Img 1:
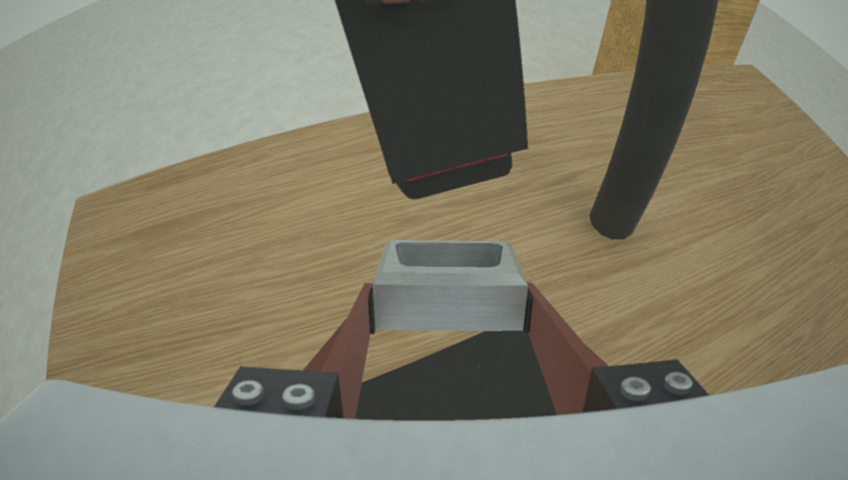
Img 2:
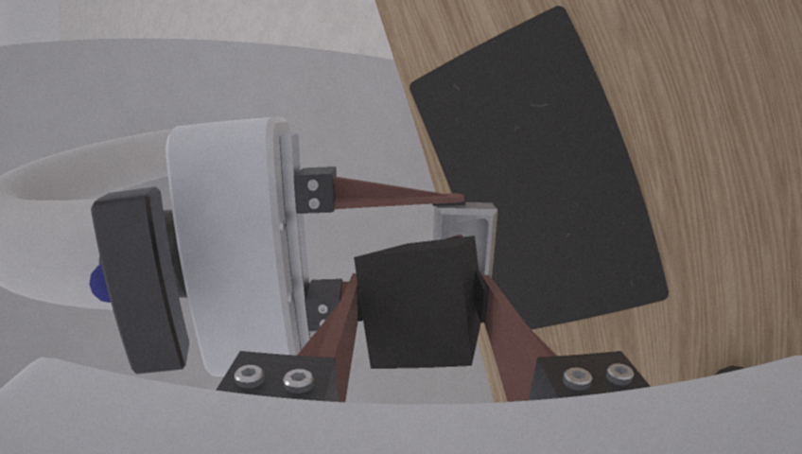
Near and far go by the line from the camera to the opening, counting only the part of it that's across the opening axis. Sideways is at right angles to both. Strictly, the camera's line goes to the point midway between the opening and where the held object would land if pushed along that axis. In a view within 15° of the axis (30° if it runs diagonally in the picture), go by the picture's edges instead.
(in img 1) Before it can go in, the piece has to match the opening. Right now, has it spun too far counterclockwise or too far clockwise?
counterclockwise
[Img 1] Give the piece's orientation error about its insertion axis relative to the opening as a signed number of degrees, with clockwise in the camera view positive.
-11°
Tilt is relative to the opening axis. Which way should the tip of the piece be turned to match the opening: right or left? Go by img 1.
Left
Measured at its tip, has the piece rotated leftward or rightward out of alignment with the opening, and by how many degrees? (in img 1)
Rightward, 10°
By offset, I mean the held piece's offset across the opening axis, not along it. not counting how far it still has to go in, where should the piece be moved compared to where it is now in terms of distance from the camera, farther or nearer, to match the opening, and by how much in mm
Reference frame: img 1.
farther, 11.6 mm
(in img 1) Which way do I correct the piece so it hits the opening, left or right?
left
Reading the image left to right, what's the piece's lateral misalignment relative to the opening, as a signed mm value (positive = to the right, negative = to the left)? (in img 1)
+0.8 mm
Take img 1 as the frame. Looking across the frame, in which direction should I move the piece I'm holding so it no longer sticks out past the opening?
To the left.
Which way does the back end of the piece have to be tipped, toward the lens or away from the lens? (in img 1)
Away from the lens
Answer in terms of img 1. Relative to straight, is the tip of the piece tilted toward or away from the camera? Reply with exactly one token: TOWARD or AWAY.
AWAY
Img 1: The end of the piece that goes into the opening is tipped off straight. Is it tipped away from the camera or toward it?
away
